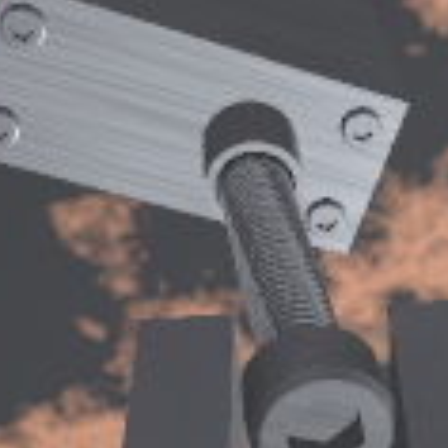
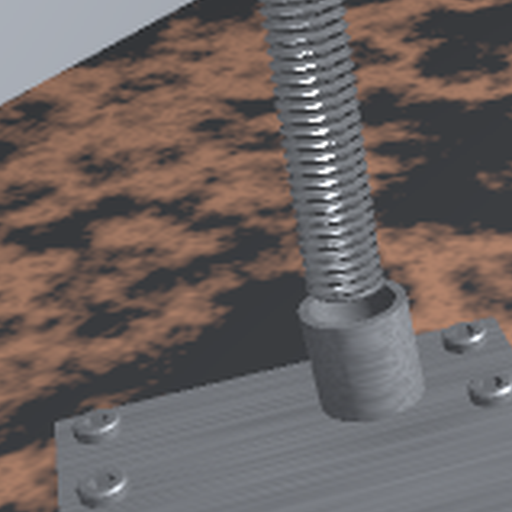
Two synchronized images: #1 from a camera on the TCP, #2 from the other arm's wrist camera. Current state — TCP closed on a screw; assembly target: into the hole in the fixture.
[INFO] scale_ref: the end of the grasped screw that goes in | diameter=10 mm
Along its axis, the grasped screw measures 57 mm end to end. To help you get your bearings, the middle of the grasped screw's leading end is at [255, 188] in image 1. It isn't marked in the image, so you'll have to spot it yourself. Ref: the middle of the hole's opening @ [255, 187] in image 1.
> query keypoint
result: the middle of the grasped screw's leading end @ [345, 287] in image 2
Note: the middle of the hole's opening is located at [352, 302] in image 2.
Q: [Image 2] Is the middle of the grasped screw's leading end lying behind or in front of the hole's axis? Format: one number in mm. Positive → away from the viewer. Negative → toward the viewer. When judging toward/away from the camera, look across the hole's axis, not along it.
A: 0.8

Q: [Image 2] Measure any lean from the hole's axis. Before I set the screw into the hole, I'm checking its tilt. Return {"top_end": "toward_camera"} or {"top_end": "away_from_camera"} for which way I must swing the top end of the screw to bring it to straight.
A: {"top_end": "toward_camera"}

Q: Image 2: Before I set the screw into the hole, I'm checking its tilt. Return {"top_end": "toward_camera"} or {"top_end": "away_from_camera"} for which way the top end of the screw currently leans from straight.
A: {"top_end": "away_from_camera"}

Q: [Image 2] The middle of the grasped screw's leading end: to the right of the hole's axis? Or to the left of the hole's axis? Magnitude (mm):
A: left, 0.4 mm

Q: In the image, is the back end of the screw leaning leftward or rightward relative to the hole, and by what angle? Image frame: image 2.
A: Rightward, 3.5°

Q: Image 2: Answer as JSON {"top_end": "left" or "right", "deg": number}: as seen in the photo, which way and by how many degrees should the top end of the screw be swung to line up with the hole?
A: {"top_end": "left", "deg": 3.5}
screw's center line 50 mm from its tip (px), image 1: [314, 398]
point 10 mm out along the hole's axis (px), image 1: [259, 222]
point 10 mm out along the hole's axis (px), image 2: [336, 232]
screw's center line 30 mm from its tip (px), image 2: [310, 57]
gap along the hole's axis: 2.0 mm
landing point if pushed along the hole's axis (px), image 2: [348, 300]
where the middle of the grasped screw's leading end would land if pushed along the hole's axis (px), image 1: [254, 182]
